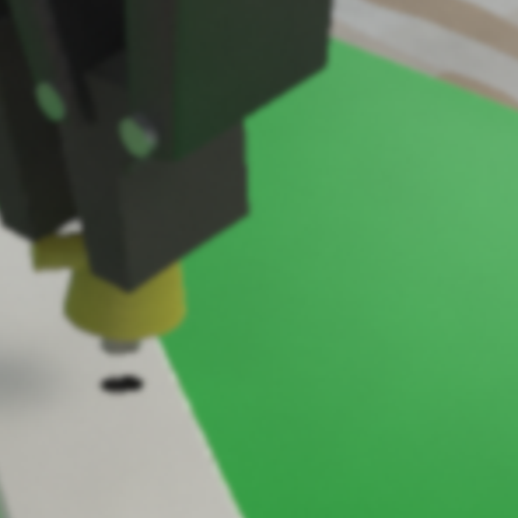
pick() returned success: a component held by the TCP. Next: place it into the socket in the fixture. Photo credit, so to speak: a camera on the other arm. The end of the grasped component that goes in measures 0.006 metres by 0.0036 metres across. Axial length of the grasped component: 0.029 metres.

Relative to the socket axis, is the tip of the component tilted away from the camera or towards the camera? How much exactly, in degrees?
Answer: away, 1.7 degrees

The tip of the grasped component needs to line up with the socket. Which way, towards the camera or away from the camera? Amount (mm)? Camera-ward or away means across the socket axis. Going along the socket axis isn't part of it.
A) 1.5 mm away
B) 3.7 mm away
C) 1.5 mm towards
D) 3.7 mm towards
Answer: B

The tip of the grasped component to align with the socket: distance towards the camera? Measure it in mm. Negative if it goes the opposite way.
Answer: -3.7

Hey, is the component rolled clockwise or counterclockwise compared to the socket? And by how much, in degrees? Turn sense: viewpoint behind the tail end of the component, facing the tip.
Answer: Unclear from this view: somewhere between 24.0 degrees clockwise and 11.0 degrees counterclockwise. A closer look or another angle would help.

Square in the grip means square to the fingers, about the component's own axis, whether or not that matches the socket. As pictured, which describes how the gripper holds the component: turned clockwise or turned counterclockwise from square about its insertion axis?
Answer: It's held turned clockwise from square.

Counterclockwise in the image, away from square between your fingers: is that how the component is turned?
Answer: No

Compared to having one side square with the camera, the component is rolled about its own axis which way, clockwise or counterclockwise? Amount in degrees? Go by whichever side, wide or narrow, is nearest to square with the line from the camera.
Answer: Unclear from this view: probably between 10.0 degrees counterclockwise and 45.0 degrees counterclockwise. A closer look or another angle would help.

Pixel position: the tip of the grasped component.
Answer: (120, 347)

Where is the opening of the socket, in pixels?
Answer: (121, 384)

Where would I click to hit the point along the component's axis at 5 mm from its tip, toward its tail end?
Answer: (122, 319)

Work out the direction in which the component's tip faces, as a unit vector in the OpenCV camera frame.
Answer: [-0.04, 0.76, 0.65]

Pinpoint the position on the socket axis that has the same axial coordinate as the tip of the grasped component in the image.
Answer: (125, 333)

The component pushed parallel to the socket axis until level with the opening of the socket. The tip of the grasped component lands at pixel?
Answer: (117, 398)
